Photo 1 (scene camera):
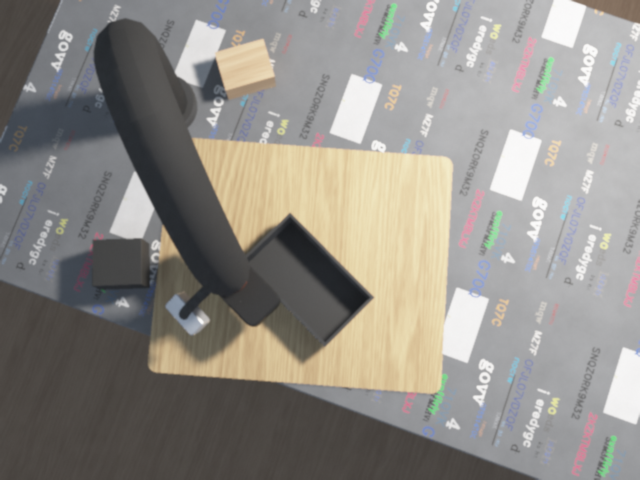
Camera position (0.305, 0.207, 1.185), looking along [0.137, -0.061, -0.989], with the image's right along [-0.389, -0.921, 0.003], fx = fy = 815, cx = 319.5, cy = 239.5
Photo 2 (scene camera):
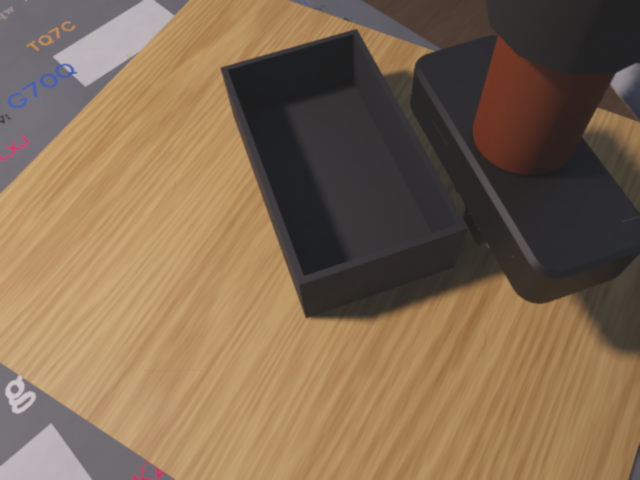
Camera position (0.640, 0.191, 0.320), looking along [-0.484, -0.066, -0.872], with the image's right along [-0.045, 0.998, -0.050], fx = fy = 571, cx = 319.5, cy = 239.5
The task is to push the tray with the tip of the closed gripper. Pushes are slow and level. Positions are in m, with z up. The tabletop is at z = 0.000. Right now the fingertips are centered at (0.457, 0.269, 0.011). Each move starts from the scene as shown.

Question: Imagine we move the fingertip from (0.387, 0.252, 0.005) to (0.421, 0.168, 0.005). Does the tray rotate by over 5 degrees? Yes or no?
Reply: No

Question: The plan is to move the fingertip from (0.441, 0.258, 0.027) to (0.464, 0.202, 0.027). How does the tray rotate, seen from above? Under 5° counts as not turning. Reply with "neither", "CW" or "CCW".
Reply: CW

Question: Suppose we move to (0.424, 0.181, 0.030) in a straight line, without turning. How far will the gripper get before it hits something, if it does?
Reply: About 0.016 m

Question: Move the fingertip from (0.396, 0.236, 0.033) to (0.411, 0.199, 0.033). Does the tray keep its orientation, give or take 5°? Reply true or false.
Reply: true

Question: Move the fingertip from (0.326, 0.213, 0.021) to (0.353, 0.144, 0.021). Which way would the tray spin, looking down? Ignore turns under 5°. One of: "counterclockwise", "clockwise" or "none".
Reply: counterclockwise

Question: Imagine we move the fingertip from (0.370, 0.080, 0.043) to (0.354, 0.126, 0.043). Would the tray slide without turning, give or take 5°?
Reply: No.

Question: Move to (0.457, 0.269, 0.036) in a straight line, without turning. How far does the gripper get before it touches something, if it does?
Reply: All the way

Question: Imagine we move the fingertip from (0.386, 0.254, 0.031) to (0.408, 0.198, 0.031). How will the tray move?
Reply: It slides along with almost no turn.

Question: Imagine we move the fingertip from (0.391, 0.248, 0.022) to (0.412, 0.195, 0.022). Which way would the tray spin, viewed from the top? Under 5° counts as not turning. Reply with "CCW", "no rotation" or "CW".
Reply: no rotation

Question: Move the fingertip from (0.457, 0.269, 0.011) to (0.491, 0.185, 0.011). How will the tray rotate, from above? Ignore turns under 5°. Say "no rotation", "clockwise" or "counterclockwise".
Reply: clockwise

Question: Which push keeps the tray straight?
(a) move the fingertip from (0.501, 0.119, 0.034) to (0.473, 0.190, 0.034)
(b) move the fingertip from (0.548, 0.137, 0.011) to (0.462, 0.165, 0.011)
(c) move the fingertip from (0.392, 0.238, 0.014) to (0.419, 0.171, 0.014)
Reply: (c)

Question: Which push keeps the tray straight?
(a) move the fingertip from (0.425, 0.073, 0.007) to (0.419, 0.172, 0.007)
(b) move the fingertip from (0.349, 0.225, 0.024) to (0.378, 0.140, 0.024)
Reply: (a)
